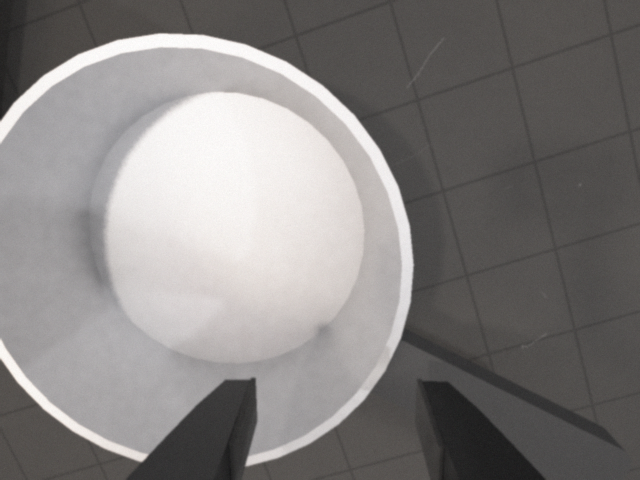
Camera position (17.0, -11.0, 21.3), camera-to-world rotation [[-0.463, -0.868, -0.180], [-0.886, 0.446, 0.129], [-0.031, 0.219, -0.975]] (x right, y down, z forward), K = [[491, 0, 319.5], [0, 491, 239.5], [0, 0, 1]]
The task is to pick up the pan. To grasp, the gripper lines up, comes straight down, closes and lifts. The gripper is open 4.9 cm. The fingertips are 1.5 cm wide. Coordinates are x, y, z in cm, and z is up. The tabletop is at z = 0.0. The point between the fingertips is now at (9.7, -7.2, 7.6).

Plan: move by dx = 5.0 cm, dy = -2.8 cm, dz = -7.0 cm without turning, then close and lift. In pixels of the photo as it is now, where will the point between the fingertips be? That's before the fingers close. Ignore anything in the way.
(340, 188)

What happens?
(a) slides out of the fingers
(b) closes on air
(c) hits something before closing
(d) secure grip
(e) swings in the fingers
e

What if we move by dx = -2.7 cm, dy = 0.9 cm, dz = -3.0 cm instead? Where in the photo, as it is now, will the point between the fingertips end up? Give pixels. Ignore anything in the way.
(347, 425)

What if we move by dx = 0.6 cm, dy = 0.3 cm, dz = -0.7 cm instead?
(317, 376)
